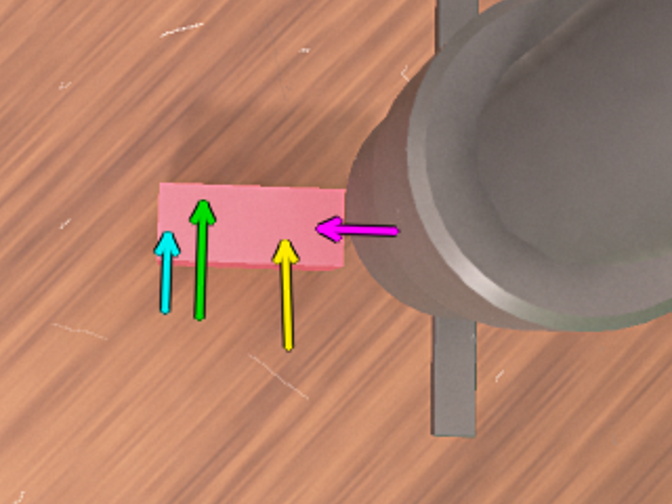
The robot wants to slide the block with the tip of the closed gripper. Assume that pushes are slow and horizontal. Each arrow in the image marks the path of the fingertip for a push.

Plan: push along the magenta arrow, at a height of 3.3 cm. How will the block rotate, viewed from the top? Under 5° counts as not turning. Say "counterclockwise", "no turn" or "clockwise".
no turn
